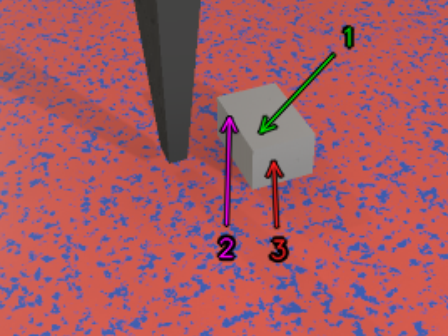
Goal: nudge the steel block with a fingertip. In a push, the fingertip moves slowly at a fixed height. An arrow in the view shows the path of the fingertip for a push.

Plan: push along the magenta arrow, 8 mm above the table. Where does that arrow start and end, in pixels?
From [226, 224] to [229, 117]

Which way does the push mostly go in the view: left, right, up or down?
up

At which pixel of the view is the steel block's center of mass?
[263, 134]

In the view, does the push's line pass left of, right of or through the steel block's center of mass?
Left of it

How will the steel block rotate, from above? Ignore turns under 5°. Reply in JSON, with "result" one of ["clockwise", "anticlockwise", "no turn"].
{"result": "clockwise"}
